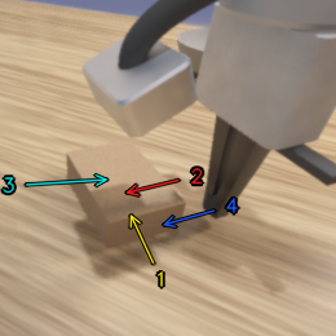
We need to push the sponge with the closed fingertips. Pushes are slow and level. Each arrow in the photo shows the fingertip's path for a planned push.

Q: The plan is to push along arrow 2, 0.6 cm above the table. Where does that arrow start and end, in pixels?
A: From (178, 180) to (127, 192)

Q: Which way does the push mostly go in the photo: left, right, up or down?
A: left

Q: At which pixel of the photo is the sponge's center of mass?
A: (119, 187)

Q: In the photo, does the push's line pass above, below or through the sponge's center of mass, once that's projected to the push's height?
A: Through it

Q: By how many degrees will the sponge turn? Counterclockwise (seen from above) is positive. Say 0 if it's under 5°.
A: 0
